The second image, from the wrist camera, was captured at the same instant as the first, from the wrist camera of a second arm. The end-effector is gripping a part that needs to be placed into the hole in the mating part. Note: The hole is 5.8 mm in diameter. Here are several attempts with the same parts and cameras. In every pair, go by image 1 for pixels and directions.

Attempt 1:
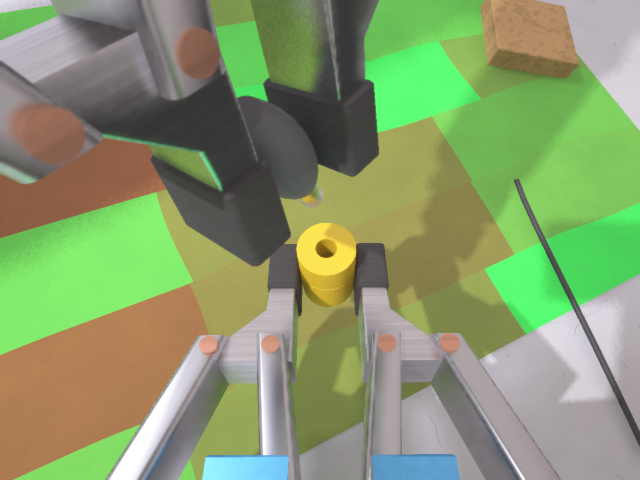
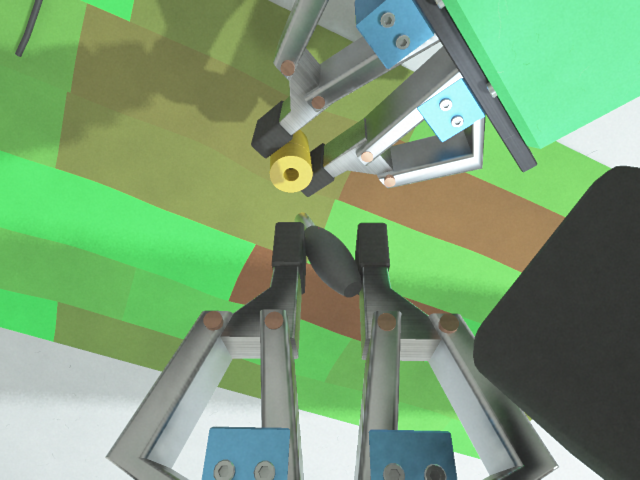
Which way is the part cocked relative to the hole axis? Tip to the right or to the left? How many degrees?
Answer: right, 13°
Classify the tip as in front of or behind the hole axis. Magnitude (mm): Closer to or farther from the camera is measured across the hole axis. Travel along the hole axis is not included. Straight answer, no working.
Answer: in front, 1.0 mm

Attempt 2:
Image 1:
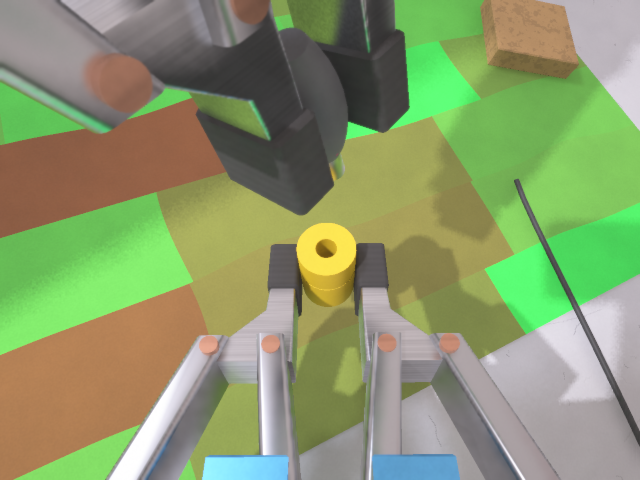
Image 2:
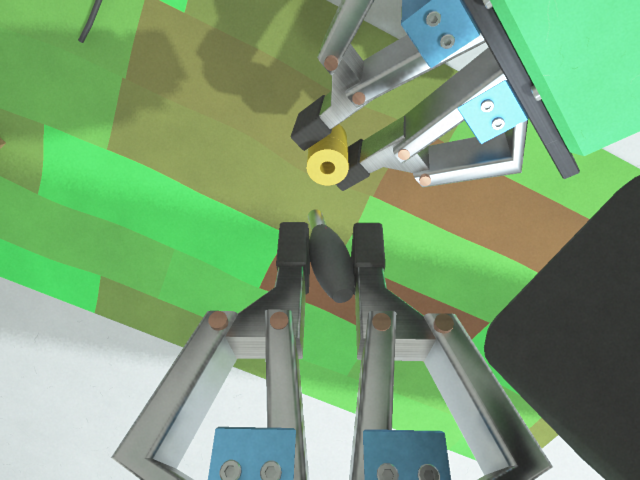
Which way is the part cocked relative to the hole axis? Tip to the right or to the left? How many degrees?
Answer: right, 10°
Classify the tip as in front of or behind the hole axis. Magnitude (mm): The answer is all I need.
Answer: behind, 3.2 mm

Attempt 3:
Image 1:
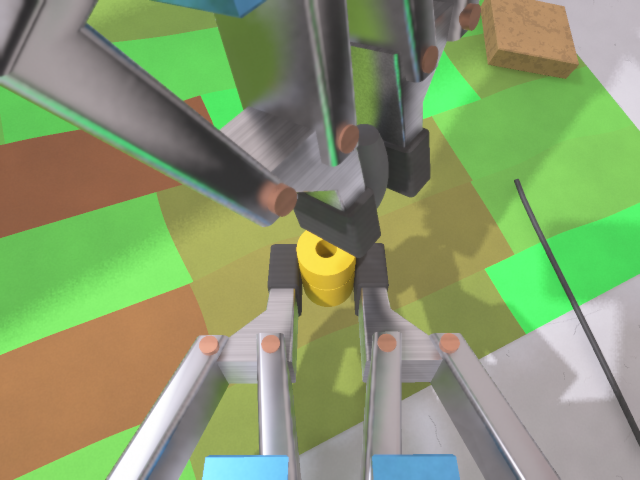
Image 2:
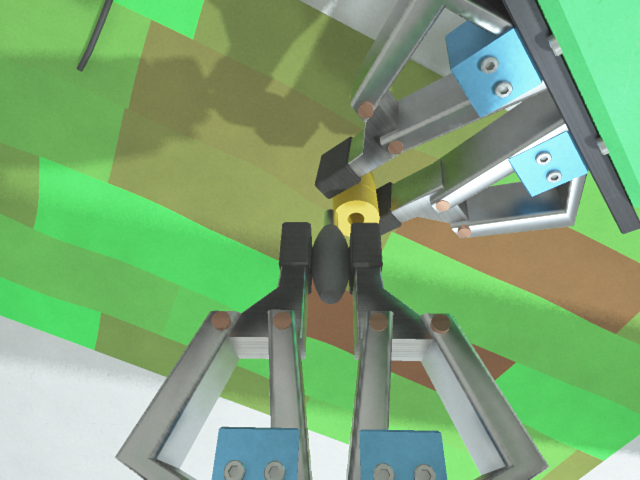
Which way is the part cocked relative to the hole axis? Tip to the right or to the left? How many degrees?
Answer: 0°
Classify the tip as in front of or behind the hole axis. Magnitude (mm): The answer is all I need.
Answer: behind, 4.7 mm

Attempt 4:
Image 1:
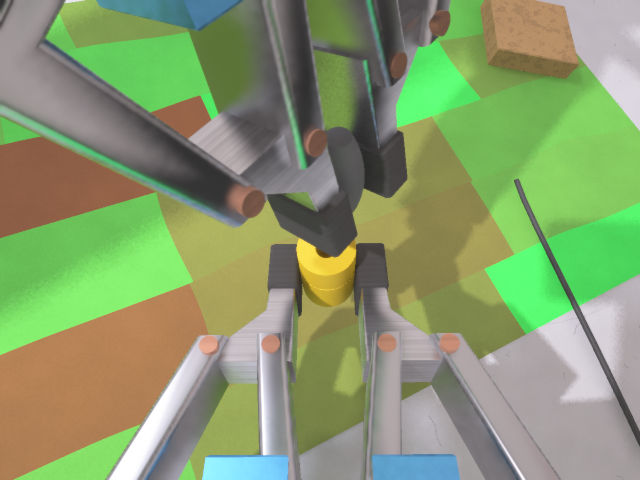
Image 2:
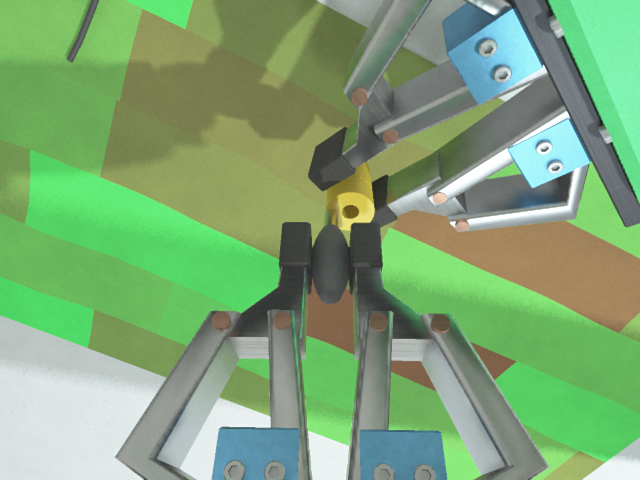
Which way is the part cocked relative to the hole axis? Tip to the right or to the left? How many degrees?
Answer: 0°
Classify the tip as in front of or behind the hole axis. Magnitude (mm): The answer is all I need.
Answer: behind, 5.5 mm

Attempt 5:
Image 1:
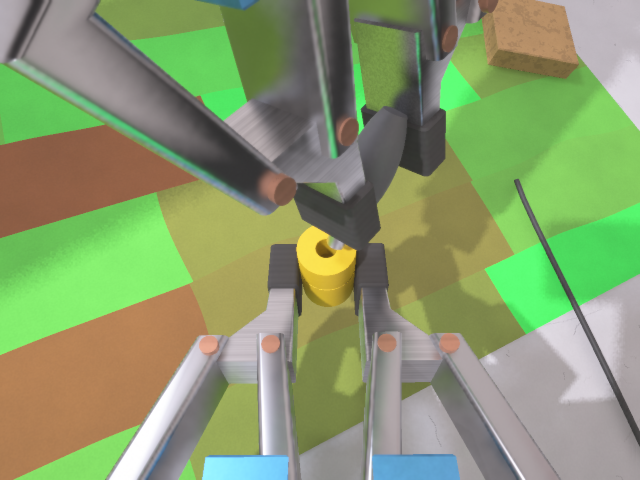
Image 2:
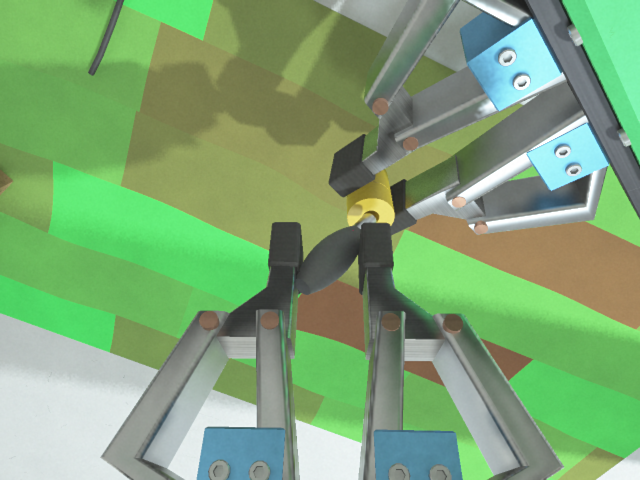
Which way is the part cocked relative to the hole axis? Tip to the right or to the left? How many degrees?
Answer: left, 22°
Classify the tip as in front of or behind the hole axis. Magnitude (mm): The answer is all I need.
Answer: in front, 1.3 mm
